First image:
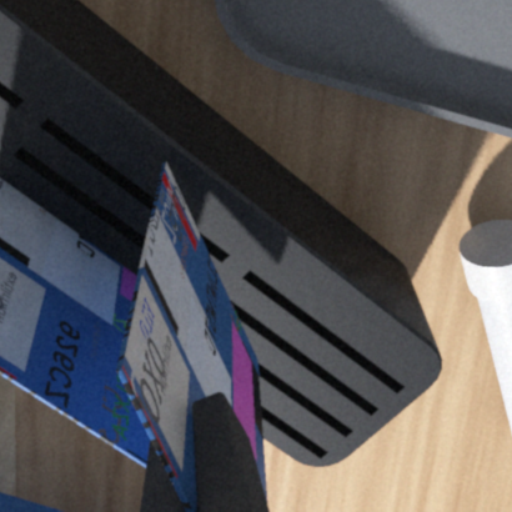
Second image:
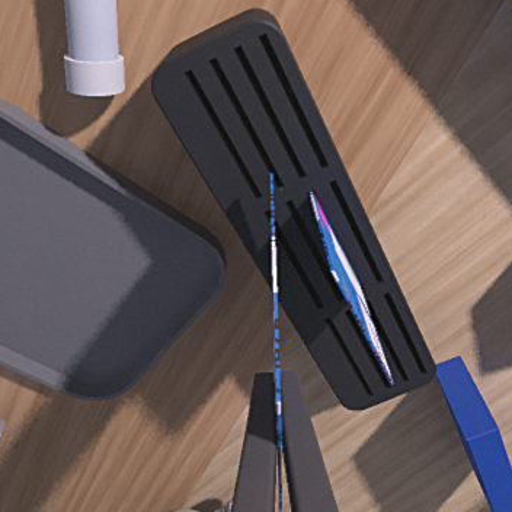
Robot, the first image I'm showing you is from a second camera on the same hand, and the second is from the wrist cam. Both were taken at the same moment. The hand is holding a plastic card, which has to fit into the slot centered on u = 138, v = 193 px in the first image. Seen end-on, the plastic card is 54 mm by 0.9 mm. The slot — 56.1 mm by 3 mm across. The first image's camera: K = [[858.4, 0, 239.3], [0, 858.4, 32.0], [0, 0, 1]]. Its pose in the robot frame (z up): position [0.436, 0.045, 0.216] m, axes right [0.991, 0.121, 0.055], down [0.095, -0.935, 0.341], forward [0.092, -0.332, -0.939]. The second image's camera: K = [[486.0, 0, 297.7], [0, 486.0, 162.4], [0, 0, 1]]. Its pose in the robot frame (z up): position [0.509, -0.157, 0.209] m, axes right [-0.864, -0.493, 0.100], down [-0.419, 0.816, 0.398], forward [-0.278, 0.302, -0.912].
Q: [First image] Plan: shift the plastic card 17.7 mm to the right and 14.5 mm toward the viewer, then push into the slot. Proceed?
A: Not yet. That move goes the wrong way. Tilt the plastic card's back end 3° to the right and 10° away from the viewer, pivoting on its tip. Twist it 24° anticlockwise, as seen from its back end. Move the plastic card 17.7 mm to the left and 14.5 mm toward the viewer. Then guide it straight in.
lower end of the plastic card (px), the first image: [211, 263]
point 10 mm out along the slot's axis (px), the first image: [135, 216]
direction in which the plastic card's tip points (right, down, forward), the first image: [-0.02, -0.17, 0.99]
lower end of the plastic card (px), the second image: [272, 229]
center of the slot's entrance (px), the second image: [295, 262]
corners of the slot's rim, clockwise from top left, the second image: [263, 212], [269, 209], [324, 307], [318, 309]
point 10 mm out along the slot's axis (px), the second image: [297, 276]
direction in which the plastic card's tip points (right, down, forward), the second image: [-0.06, -0.56, 0.83]
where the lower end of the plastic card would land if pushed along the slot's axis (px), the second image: [271, 221]
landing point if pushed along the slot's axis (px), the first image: [210, 246]
